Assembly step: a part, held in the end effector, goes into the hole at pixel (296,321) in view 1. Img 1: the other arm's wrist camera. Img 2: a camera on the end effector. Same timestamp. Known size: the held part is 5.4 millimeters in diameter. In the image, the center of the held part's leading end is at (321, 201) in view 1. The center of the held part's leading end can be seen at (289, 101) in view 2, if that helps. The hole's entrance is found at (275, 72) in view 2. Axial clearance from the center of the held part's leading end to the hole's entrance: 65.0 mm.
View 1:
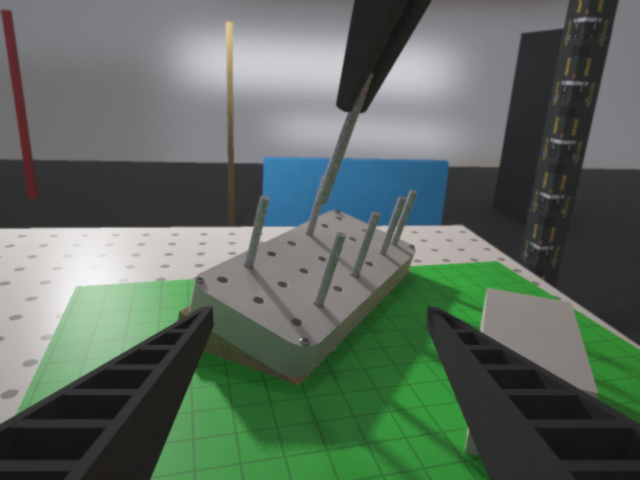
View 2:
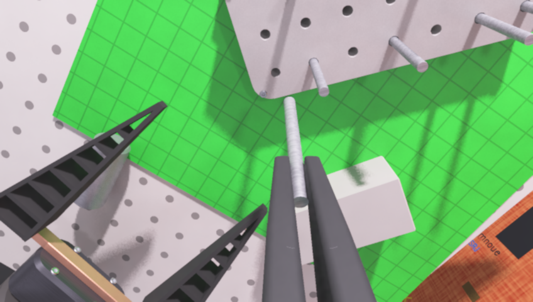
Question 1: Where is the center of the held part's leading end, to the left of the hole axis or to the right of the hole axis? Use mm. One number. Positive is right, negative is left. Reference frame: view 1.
-5
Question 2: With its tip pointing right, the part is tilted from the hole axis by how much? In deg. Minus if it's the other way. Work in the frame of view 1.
-3.1
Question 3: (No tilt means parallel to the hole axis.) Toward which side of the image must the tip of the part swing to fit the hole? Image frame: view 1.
Right
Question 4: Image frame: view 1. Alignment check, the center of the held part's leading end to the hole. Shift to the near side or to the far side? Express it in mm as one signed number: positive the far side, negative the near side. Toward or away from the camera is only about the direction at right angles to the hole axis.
-10
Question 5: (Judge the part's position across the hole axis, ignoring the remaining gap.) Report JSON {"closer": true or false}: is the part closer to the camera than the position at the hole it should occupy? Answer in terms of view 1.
{"closer": false}
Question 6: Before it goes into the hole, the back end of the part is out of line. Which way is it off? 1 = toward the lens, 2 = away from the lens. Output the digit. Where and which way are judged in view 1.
1
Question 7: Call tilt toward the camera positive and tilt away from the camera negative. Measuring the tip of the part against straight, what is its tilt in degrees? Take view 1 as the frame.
-2.6°
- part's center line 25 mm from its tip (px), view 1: (338, 155)
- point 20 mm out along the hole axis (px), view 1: (306, 290)
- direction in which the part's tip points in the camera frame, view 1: [-0.31, 0.83, 0.46]
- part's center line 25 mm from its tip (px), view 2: (292, 132)
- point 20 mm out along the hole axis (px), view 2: (276, 84)
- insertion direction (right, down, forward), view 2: [0.00, -0.56, 0.83]
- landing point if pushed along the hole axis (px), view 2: (283, 57)
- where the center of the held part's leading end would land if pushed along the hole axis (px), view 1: (290, 309)
